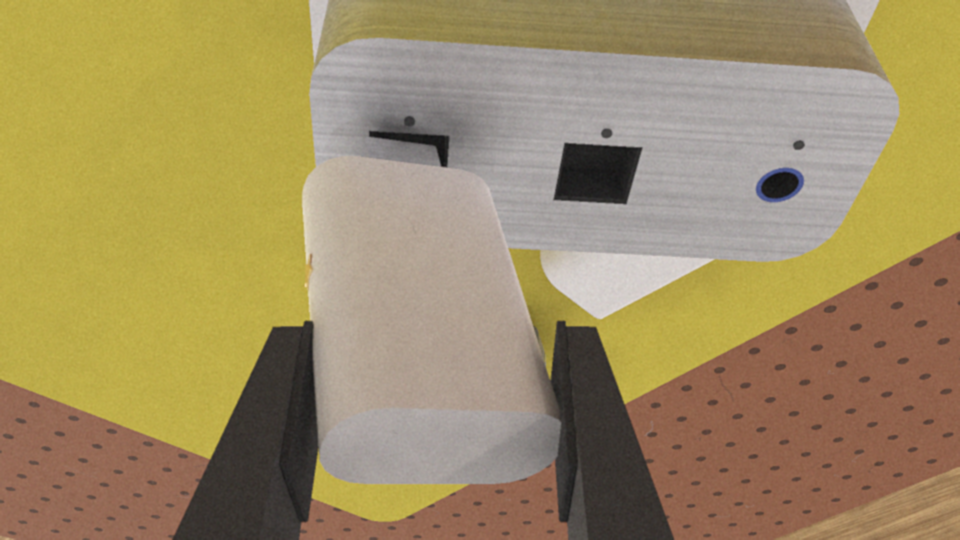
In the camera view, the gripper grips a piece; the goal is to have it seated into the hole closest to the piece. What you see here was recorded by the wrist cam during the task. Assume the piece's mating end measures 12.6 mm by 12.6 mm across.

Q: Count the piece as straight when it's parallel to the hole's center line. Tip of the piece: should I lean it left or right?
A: Right.
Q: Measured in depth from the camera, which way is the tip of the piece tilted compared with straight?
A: Away from the camera
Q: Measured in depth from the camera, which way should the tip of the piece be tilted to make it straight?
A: Toward the camera
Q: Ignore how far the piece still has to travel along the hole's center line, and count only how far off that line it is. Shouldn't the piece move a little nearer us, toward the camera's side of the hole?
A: No
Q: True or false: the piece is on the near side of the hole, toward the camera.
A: True
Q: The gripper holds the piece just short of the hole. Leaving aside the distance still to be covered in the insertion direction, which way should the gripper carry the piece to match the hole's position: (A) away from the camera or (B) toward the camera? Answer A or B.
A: A
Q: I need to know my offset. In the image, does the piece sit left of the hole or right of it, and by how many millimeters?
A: Left of it, 2.8 mm
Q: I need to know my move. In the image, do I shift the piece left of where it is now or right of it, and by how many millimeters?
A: Right of it, 2.8 mm
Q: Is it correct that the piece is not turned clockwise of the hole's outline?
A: No
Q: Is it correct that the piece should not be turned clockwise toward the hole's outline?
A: Yes
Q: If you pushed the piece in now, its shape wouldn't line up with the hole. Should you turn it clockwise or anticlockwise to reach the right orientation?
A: Turn it anticlockwise.
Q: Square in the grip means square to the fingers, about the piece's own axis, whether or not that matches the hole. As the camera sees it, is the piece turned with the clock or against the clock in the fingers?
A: with
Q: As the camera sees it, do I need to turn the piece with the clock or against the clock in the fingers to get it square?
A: against
